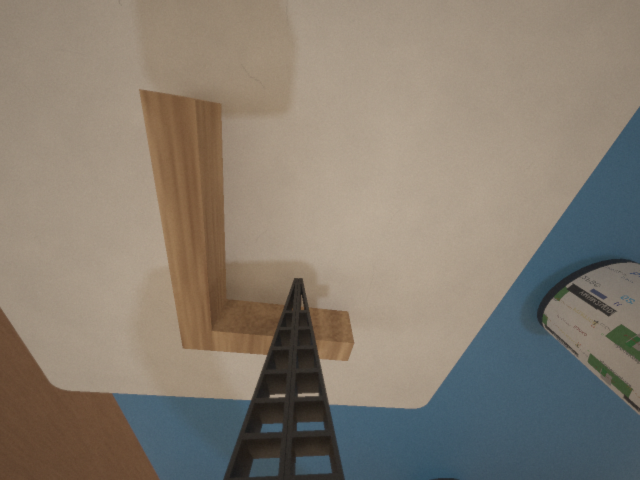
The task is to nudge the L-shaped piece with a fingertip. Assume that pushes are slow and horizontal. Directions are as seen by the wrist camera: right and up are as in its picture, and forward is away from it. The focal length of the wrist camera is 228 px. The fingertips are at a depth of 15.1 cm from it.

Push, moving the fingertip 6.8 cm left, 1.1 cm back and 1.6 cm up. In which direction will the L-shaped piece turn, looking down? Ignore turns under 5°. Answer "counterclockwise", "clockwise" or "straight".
straight
